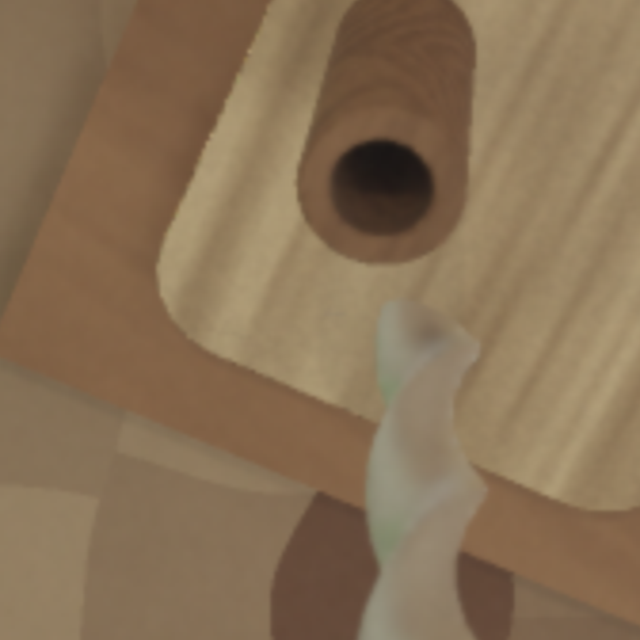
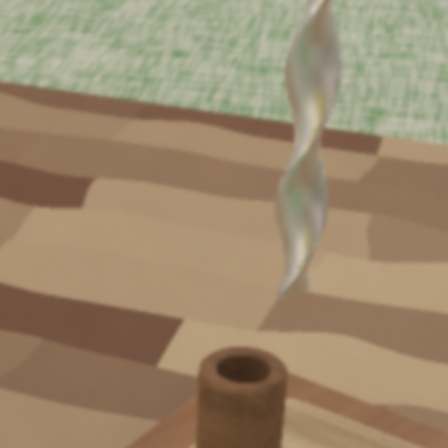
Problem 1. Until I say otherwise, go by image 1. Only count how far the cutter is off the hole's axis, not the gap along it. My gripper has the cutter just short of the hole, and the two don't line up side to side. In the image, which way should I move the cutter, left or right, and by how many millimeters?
Left, 4.0 mm

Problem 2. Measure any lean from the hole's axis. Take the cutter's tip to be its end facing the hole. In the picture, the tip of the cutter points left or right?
left

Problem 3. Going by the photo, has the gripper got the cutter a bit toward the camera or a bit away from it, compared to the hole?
A bit away from the camera, 4.5 mm.

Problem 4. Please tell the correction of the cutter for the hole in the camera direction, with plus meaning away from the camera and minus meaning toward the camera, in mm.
-4.5 mm
